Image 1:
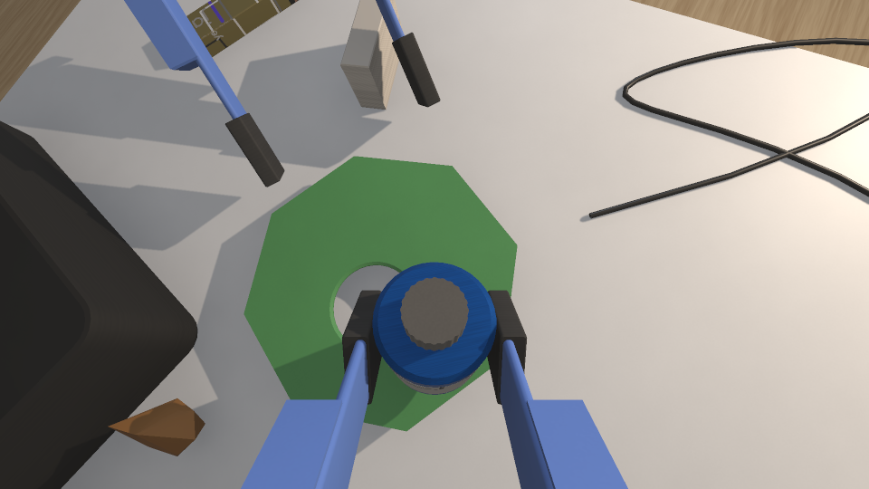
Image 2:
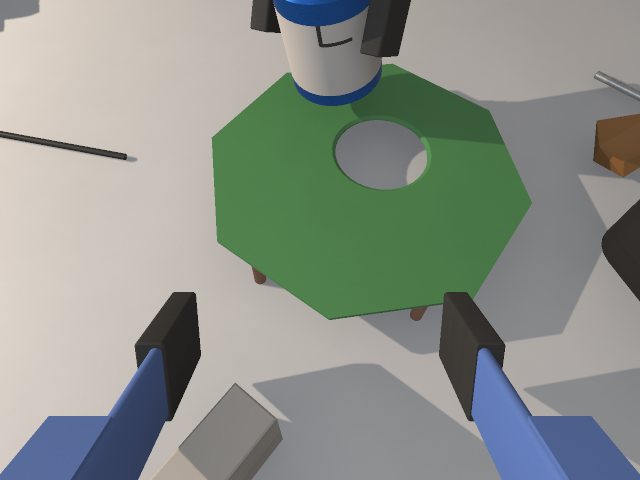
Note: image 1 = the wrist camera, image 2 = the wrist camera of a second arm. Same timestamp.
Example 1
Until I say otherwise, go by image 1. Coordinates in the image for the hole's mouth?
(373, 305)
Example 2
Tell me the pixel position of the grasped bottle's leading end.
(434, 346)
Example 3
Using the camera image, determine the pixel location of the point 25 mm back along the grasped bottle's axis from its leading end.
(434, 335)
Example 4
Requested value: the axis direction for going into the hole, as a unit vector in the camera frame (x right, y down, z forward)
[0.12, 0.26, 0.96]
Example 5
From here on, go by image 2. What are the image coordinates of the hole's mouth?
(381, 151)
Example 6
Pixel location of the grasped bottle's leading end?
(337, 75)
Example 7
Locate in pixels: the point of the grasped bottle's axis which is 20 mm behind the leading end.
(332, 39)
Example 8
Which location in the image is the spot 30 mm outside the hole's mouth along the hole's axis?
(391, 100)
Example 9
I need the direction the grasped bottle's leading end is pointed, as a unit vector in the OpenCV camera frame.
[0.14, 0.45, 0.88]
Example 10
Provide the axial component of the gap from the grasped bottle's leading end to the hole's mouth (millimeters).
14.6
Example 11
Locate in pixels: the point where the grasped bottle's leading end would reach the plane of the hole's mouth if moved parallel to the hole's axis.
(336, 99)
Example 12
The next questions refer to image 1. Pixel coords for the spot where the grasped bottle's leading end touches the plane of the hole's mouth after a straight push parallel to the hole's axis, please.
(438, 347)
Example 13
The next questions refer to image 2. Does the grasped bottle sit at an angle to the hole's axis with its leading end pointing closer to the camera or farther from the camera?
farther
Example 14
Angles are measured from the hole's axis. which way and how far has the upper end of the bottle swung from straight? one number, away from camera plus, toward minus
-4.8°
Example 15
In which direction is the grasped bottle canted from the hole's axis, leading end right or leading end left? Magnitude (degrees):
9.1° right
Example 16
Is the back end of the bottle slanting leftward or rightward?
It slants leftward.
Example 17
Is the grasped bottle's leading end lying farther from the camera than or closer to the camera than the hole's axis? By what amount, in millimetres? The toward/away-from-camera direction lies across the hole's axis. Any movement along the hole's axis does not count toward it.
29.8 mm farther
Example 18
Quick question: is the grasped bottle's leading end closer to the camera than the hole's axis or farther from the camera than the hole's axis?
farther
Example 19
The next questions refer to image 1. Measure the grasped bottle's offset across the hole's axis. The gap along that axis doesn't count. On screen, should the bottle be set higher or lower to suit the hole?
higher
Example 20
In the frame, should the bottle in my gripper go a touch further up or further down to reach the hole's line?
up
